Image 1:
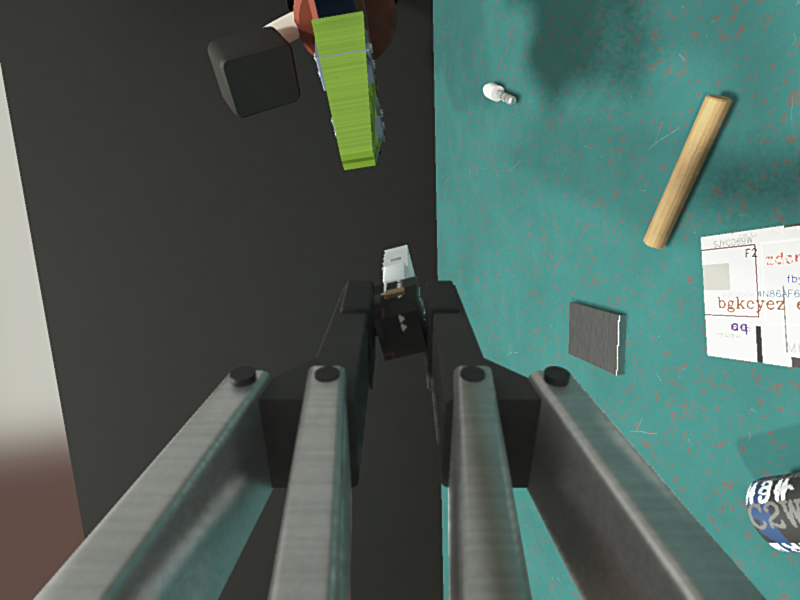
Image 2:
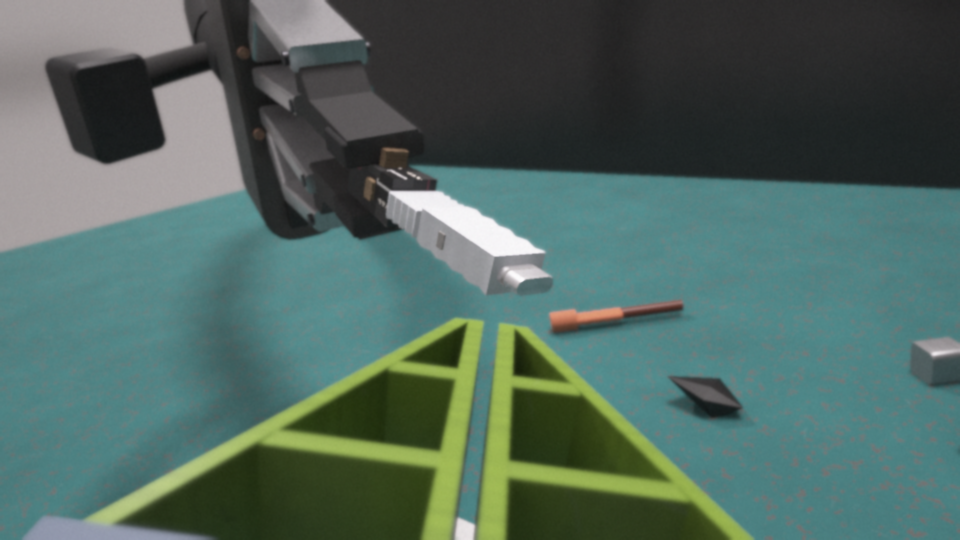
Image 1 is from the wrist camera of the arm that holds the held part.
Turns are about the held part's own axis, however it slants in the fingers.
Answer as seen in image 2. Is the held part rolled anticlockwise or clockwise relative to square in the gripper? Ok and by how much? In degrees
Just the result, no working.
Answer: 15° clockwise
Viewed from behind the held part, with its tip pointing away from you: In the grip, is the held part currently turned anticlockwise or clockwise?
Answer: Anticlockwise
